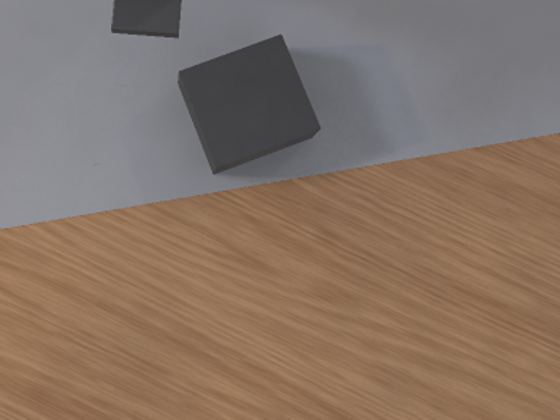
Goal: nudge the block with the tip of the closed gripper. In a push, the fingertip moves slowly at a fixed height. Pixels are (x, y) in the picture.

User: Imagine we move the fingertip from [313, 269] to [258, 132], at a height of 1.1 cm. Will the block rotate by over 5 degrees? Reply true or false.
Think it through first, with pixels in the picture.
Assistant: In the picture, it goes mostly up.
The center of mass is at [247, 105].
The push's line passes through the center of mass.
Pushing up, through the center of mass, slides it with almost no turn.
Answer: false
